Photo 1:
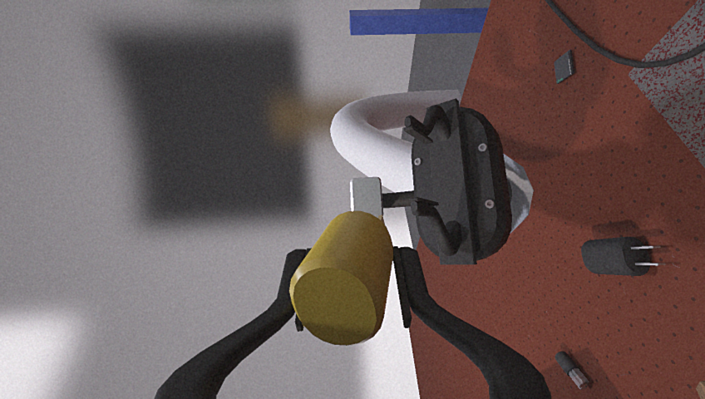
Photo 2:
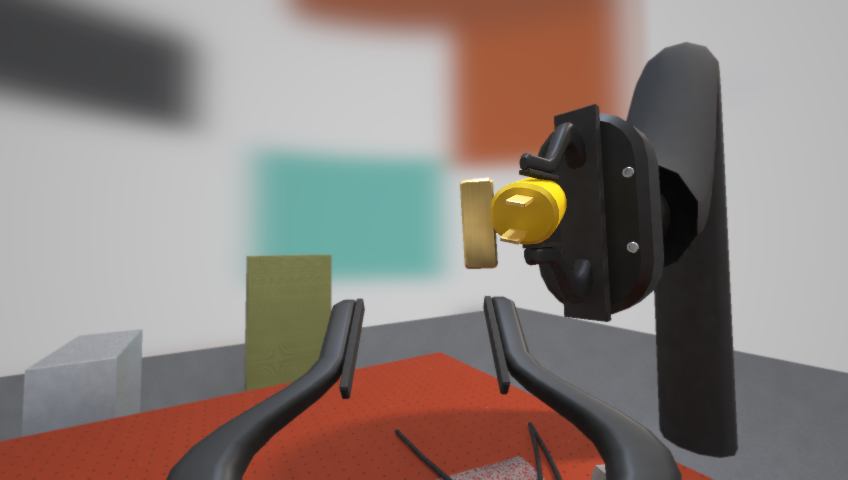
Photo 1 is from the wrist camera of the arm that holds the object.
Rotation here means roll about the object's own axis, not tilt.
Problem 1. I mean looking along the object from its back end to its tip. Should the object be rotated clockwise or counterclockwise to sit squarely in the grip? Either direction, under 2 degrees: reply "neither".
clockwise
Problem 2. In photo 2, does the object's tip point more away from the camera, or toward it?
toward
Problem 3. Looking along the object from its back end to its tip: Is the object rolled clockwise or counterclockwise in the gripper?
counterclockwise
